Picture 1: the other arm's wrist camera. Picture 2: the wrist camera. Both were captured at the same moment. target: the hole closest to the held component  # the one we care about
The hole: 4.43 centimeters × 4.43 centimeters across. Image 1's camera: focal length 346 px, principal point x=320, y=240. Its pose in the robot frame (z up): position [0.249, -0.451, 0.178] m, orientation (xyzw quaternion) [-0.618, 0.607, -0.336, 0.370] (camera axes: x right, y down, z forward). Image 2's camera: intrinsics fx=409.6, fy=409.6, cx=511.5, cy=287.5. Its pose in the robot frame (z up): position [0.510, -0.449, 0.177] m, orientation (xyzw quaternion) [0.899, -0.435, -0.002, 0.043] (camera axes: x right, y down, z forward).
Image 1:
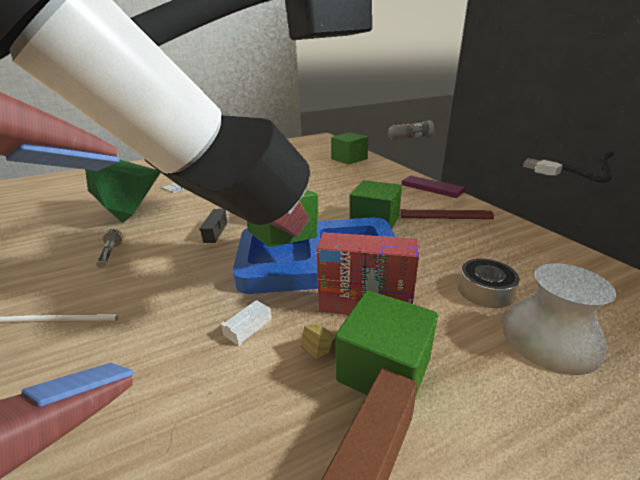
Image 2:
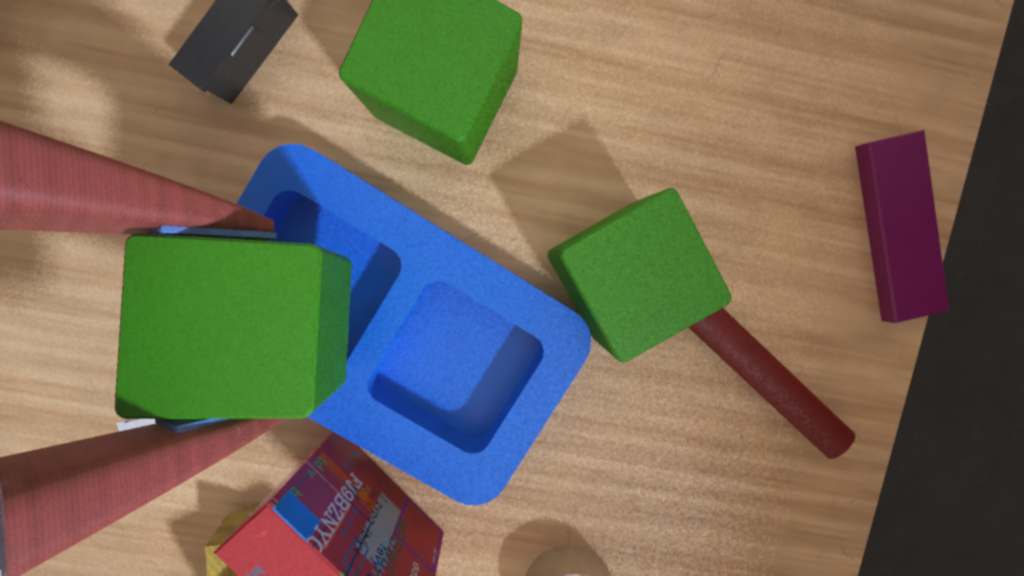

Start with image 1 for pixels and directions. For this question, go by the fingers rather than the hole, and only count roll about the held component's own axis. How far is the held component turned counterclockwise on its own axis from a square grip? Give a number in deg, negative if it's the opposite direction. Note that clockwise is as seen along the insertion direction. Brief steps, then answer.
Across its leading end, its midline runs from x=258, y=238 to x=304, y=229
Square in the fingers, that would run from x=259, y=239 to x=302, y=229
So it's rolled about 7° clockwise
=> -7
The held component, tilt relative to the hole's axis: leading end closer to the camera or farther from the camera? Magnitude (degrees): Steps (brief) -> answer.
If it were straight, the held component would be seen about 61° from end-on
It's seen about 70° from end-on
Its tail end leans 70 - 61 = 9° farther from the camera, so its leading end points closer to the camera
=> 9 degrees closer
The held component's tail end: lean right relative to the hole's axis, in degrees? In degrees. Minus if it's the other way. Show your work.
Leading end at x=281, y=234
10 mm back along its center line: x=281, y=220
If it were straight, that would be at x=280, y=221
The difference has a component of 1.1 px right
At about 1.47 px/mm, that's 1.1 / 1.47 = 0.7 mm
Its tail end leans asin(0.7 / 10) = 4° that way, so its leading end points left
=> 4
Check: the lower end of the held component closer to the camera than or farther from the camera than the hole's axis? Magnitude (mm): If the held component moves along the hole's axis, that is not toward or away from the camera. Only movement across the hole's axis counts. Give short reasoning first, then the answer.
Image 1: leading end at x=281, y=234, hole at x=279, y=245
Image 2: leading end at x=279, y=319, hole at x=310, y=282
Let g be the gap along the axis, d the offset away from image 1's camera, and s the offset to the right in image 1
s ≈ 2.3 mm
In image 1 it looks 7.8 mm out along the axis: 0.86 g + 0.51 d = 7.8
In image 2 it looks 8.9 mm across the axis (down is positive): -0.81 d + 0.58 s = 8.9
Solving: g = 14.6 mm, d = -9.3 mm
=> 9.3 mm closer
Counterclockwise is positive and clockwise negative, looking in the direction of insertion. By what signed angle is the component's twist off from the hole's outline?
+29°
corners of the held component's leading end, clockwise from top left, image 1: x=247, y=231, x=292, y=223, x=317, y=237, x=269, y=247
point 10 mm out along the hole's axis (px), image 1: x=278, y=233
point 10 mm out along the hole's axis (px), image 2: x=294, y=284
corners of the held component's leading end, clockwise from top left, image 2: x=212, y=251, x=350, y=259, x=343, y=384, x=204, y=383
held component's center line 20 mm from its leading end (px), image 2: x=244, y=324
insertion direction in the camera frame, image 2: [-0.03, -0.08, 1.00]
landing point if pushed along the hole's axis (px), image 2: x=303, y=312
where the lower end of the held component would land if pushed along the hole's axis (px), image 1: x=283, y=251
